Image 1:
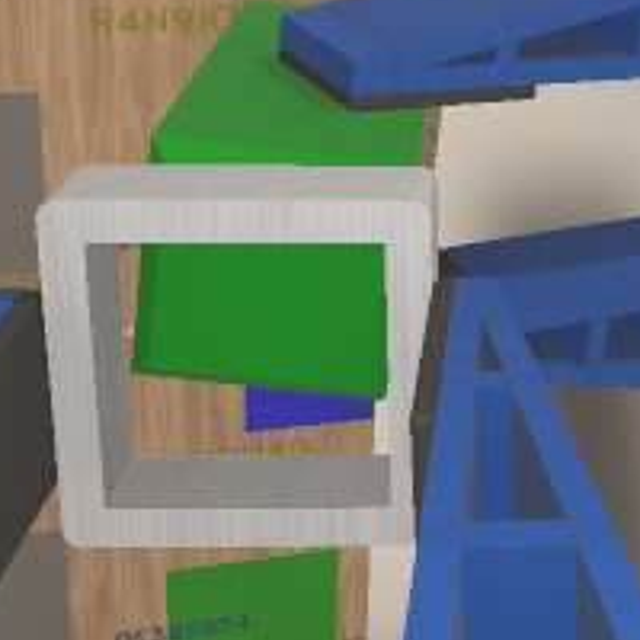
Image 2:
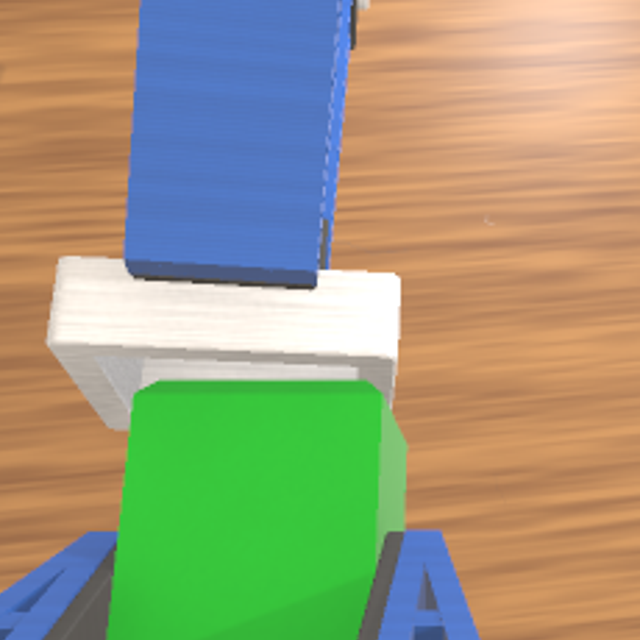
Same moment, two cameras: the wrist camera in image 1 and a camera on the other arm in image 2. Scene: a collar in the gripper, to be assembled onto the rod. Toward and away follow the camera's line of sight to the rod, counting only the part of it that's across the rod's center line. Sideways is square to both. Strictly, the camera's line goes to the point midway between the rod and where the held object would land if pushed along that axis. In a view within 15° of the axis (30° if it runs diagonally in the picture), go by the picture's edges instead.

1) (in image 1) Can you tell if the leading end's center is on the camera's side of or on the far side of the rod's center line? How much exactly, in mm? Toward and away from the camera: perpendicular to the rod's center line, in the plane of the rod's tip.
5 mm to the far side
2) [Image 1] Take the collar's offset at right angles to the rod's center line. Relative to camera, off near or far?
Far
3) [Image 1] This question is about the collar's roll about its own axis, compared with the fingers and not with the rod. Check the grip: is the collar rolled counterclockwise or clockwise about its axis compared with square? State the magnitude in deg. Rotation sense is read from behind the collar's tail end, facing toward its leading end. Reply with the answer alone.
1 degree clockwise
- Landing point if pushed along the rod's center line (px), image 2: (238, 404)
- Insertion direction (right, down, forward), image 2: [0.01, 0.95, -0.32]
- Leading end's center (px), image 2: (238, 397)
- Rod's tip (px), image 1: (268, 280)
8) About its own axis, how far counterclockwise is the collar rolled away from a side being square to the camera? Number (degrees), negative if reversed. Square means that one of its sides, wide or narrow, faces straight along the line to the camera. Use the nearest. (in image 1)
23
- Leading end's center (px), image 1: (261, 332)
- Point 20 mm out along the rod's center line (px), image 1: (231, 387)
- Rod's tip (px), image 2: (283, 404)
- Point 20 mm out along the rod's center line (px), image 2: (295, 235)
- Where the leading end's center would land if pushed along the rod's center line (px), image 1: (262, 328)
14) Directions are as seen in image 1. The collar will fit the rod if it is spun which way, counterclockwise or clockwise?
clockwise
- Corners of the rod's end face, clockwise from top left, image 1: (166, 163), (392, 190), (366, 390), (147, 367)
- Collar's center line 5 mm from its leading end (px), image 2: (242, 354)
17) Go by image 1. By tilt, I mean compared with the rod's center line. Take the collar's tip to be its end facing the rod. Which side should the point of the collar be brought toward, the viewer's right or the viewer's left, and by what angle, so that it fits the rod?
The viewer's left, 2°
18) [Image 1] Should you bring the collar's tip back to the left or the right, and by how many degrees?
The left, 2°
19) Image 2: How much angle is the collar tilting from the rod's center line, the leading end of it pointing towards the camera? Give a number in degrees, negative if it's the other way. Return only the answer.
2
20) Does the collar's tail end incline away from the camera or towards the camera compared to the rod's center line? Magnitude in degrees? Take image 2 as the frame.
2 degrees away
